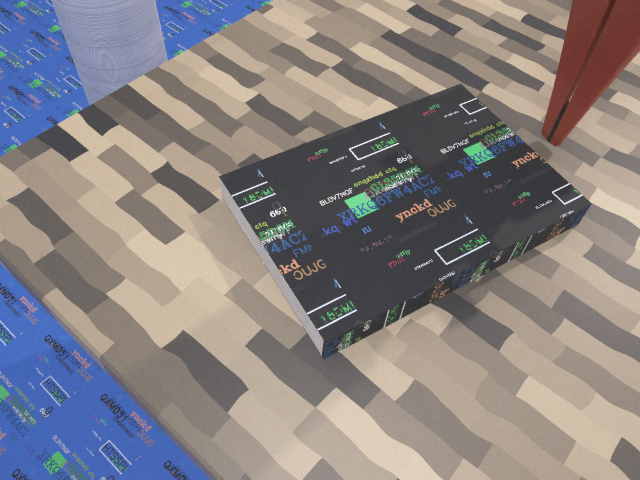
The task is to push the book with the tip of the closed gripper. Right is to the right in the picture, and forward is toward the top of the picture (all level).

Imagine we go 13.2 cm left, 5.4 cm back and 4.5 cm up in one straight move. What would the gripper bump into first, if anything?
The book
